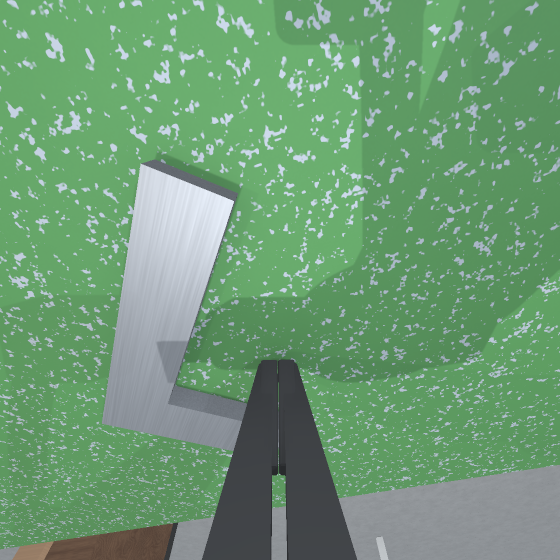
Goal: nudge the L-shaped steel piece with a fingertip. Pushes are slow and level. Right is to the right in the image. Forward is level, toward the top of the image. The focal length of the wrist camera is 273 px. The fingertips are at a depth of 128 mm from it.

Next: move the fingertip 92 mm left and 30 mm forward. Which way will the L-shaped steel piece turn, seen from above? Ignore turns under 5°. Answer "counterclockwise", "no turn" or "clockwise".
counterclockwise

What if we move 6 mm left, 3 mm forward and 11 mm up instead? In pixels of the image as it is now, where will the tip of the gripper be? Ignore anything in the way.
(263, 380)
